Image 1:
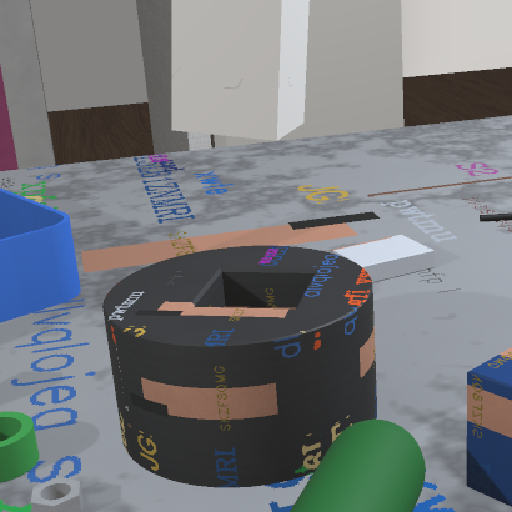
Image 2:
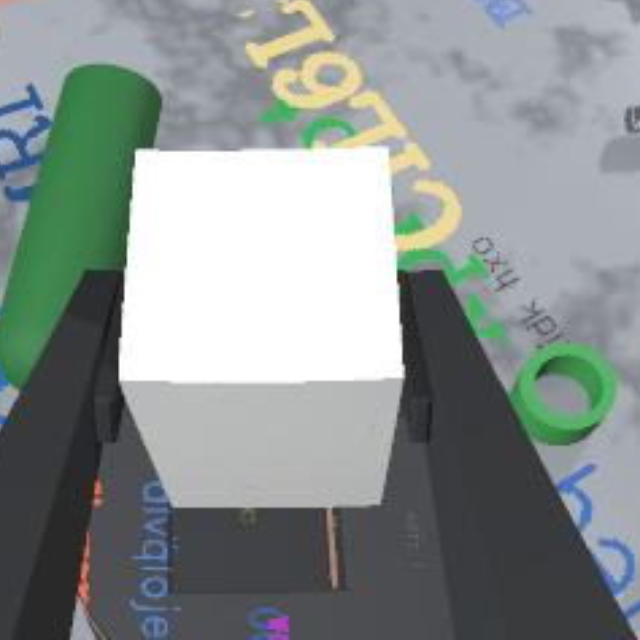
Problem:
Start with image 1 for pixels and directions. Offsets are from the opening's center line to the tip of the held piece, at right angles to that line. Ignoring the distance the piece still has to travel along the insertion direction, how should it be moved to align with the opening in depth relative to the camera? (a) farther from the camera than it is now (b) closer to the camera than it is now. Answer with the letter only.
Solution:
a

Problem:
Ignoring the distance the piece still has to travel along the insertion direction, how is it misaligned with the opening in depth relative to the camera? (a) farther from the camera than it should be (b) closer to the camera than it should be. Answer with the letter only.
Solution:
b

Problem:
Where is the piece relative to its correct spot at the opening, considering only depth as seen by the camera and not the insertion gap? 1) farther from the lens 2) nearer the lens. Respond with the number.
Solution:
2

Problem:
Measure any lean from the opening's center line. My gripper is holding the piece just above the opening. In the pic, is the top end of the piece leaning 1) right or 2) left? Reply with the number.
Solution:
1

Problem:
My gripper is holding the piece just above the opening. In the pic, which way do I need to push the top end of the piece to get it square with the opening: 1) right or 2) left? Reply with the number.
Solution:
2
